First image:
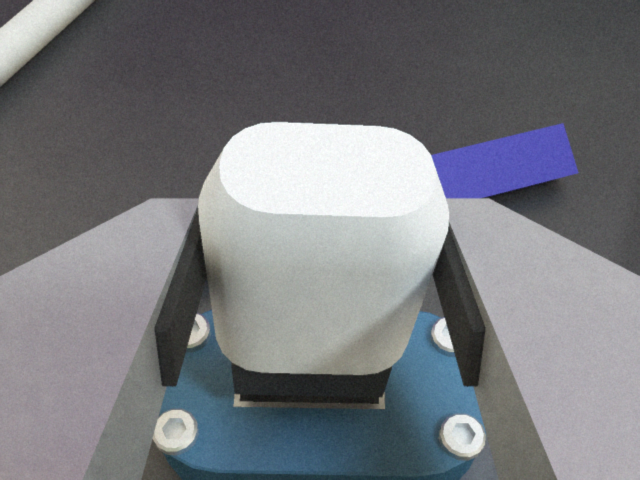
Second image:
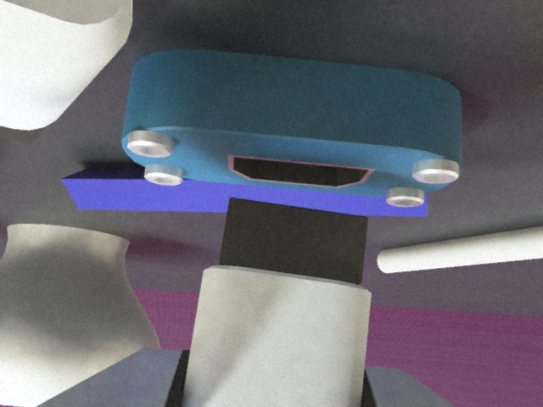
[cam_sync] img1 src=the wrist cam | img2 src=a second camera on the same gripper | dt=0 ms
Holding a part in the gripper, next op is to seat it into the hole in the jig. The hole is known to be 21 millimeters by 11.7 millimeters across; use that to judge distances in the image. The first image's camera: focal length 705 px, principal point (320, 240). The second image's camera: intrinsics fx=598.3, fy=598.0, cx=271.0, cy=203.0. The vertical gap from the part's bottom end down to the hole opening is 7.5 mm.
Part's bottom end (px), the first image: (309, 359)
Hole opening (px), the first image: (310, 367)
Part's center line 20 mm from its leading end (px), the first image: (316, 288)
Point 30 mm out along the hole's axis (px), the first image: (307, 256)
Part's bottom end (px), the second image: (295, 215)
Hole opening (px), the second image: (297, 173)
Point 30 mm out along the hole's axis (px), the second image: (283, 362)
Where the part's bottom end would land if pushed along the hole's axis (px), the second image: (299, 169)
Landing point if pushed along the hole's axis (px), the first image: (309, 381)

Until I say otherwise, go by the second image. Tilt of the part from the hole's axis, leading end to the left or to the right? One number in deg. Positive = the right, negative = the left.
3

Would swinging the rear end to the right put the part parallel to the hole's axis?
Yes

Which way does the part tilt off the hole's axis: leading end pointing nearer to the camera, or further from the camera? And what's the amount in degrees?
2° further

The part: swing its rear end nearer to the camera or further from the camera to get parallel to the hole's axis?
Further

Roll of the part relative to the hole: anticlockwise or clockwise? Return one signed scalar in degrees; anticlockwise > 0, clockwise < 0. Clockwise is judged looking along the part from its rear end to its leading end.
1

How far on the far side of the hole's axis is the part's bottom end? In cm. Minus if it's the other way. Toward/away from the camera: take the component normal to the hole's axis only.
-0.2

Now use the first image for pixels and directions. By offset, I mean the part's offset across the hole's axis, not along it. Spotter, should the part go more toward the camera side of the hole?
No

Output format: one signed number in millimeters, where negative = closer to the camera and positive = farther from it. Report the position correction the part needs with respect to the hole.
2
